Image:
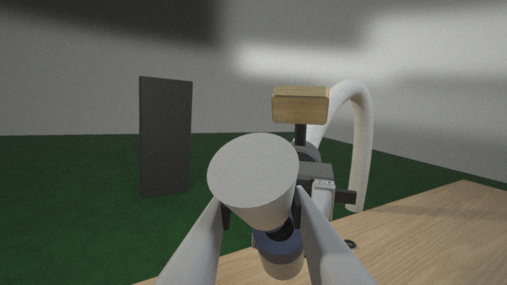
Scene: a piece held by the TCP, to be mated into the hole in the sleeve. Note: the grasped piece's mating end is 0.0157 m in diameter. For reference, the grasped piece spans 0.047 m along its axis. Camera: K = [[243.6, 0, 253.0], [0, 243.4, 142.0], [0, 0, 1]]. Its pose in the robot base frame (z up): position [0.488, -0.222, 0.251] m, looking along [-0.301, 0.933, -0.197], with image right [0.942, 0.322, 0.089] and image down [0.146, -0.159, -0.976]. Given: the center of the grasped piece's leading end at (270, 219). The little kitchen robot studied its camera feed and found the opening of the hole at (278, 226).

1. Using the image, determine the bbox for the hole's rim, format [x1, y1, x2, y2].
[263, 212, 294, 241]
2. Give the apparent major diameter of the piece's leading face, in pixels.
28 px
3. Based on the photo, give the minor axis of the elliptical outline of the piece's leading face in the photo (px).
26 px
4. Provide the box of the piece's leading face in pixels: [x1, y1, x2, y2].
[257, 206, 284, 232]
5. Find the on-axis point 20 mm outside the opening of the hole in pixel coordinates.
(276, 208)
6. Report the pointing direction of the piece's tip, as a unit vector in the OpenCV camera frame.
[0.21, 0.68, 0.70]
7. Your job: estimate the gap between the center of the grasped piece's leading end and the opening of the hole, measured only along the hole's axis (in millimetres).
6.6 mm
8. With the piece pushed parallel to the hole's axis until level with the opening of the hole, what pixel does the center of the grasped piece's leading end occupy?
(271, 224)
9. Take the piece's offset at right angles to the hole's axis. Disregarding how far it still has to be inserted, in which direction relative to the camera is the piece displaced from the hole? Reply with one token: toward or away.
away
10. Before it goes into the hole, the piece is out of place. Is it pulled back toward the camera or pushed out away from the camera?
Pushed out
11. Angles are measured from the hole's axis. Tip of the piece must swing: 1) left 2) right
1
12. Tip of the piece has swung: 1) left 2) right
2
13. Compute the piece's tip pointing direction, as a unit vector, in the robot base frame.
[0.09, 0.61, -0.79]
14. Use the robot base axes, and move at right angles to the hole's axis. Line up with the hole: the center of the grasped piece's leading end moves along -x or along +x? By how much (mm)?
+x, 4.3 mm
